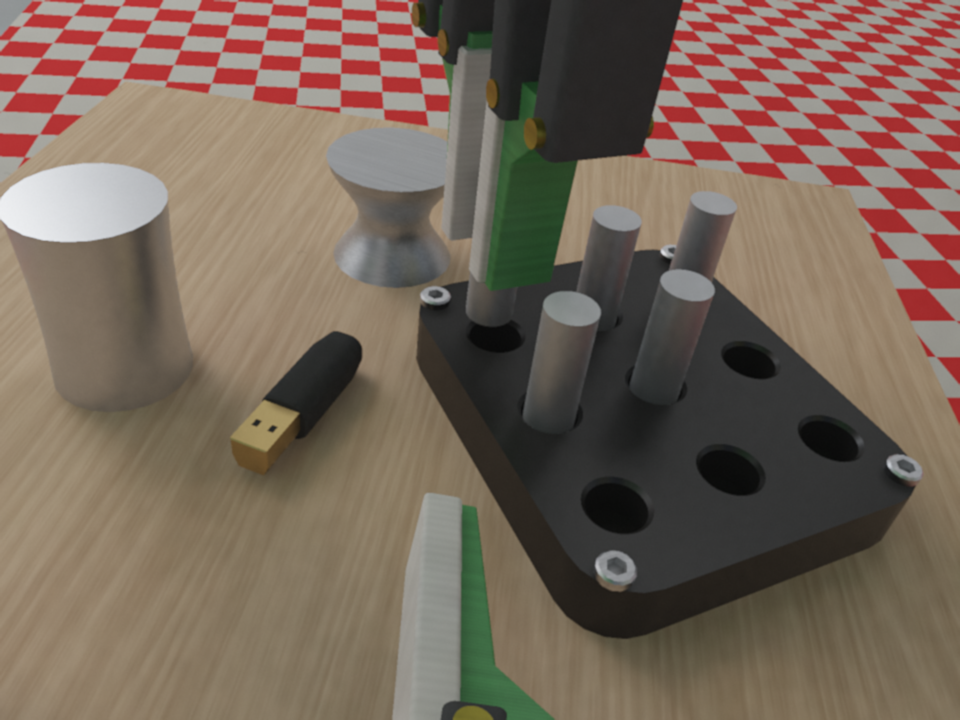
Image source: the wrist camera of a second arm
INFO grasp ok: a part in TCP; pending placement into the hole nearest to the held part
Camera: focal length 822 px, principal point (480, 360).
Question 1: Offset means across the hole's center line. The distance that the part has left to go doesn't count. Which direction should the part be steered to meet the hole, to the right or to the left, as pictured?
It should be steered to the right.
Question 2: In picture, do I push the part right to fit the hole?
Yes
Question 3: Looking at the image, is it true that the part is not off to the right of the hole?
Yes
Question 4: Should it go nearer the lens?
Yes
